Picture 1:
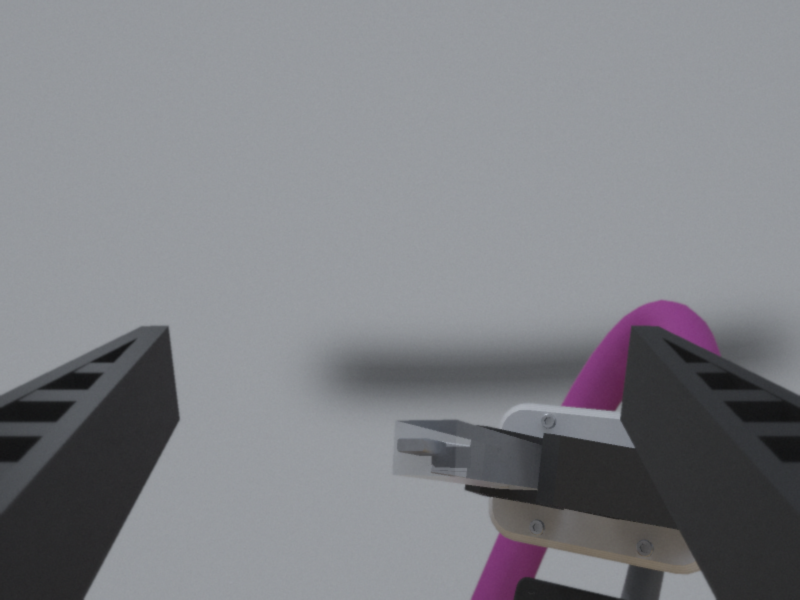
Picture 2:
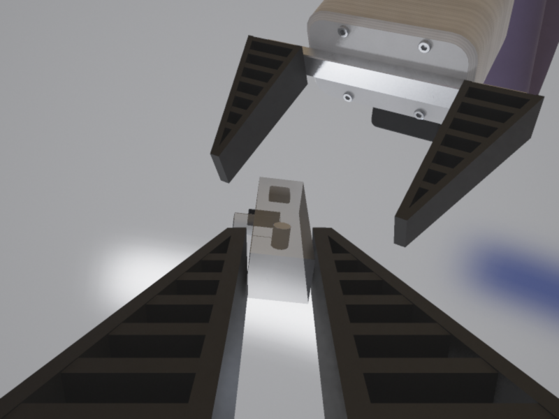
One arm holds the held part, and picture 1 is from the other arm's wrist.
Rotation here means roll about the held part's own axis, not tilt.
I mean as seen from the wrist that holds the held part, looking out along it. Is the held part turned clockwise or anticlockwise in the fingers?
Clockwise
